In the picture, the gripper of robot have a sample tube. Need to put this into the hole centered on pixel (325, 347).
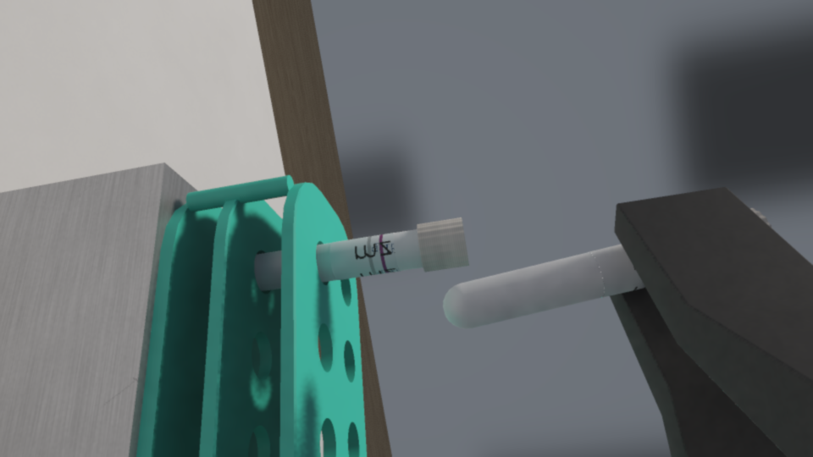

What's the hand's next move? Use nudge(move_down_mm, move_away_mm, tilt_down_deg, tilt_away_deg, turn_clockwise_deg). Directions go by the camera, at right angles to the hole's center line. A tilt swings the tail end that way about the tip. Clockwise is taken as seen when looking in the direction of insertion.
nudge(4.6, 10.4, 6, -2, 0)
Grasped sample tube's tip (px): (444, 310)
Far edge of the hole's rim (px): (332, 346)
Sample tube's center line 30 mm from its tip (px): (582, 277)
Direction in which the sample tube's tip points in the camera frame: [-0.97, 0.24, 0.06]
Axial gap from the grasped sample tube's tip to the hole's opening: 0.0300 m
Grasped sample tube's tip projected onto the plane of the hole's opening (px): (309, 329)
